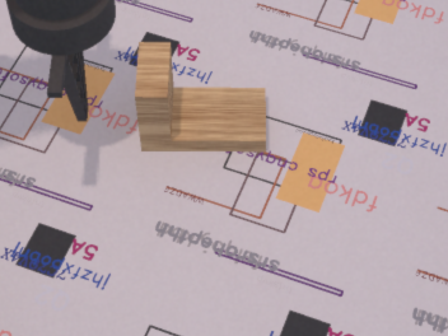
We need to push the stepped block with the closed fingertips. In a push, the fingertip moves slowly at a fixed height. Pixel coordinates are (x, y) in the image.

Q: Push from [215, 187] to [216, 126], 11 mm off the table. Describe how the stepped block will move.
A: It slides, and turns counterclockwise by about 25° (seen from above).
